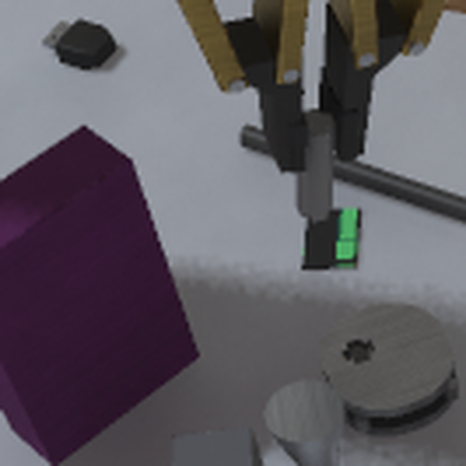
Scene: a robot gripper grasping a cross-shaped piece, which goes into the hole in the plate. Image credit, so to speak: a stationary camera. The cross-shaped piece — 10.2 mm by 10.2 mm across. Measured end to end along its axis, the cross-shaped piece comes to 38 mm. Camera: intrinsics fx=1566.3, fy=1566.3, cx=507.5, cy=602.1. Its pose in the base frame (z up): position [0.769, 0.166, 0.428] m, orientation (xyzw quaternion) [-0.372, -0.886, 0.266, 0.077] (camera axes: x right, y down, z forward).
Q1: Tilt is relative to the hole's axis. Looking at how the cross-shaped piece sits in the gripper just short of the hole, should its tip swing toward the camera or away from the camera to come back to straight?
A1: Its tip should swing 8° toward the camera.
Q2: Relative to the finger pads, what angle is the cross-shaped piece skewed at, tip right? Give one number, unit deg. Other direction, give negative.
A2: 0
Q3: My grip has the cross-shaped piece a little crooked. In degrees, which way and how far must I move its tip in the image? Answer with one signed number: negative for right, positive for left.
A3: -9°
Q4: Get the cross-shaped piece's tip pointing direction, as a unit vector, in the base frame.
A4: [0.06, -0.19, -0.98]
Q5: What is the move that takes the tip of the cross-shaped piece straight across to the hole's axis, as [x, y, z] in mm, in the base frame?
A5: [-2.6, 3.5, 0.0]
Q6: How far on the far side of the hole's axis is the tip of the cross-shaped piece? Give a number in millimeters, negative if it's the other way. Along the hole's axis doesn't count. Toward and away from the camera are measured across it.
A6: 1.6
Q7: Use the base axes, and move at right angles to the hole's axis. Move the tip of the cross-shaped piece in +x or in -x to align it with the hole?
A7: -x
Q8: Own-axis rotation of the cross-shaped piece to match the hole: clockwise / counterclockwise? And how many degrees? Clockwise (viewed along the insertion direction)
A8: Hard to tell from this view: probably between 27° clockwise and 10° counterclockwise. I'd look again from closer, or from another side.
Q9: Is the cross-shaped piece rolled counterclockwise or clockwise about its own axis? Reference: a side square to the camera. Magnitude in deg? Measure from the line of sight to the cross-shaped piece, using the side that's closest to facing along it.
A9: Hard to tell from this view: probably between 1° clockwise and 36° counterclockwise. A closer look or another angle would help.
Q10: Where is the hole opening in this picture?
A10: [358, 350]
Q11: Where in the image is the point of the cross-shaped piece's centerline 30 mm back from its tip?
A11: [315, 140]
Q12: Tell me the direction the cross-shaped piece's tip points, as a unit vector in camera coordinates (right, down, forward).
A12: [-0.12, 0.44, 0.89]
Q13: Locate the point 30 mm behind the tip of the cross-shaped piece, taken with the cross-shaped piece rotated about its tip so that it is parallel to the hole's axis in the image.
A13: [297, 133]
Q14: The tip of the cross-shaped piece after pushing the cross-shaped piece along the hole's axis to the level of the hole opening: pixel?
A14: [345, 349]
